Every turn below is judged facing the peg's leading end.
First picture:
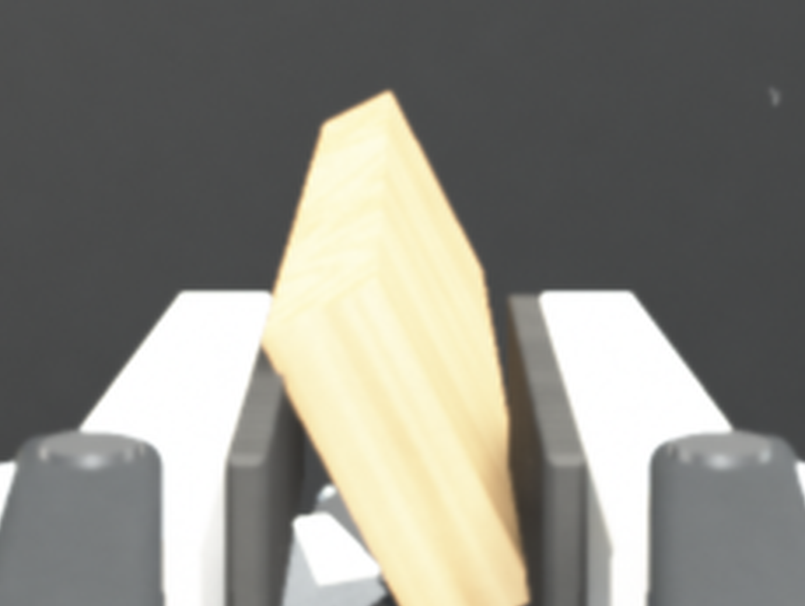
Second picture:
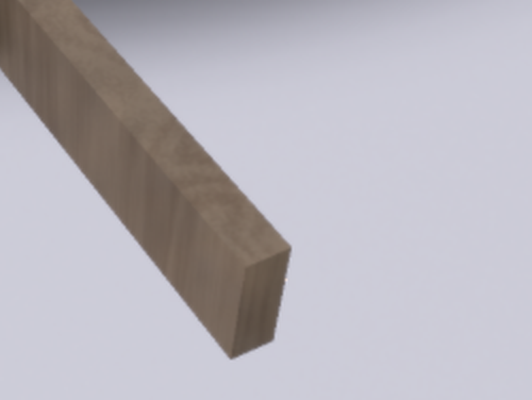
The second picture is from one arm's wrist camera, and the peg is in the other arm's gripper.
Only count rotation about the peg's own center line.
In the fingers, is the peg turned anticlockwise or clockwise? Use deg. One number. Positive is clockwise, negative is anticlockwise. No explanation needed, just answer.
27
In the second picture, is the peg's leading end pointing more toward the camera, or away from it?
Toward
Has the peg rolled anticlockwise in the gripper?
No
